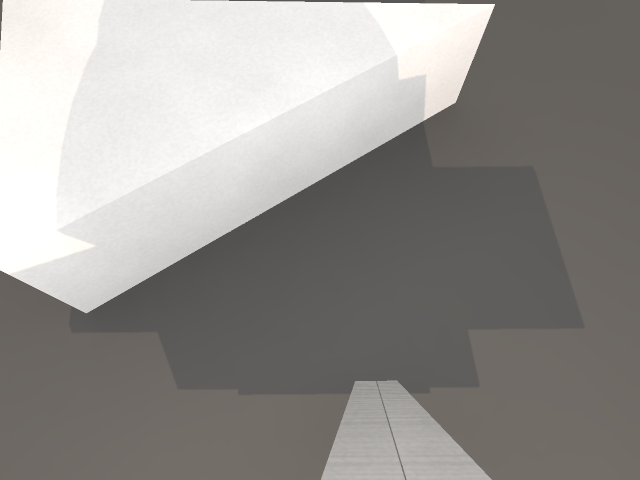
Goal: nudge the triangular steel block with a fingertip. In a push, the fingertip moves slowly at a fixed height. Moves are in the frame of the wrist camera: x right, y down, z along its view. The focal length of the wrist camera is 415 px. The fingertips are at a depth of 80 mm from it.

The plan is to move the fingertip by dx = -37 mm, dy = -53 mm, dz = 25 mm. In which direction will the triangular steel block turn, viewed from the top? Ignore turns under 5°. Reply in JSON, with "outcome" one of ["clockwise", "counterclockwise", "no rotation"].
{"outcome": "no rotation"}
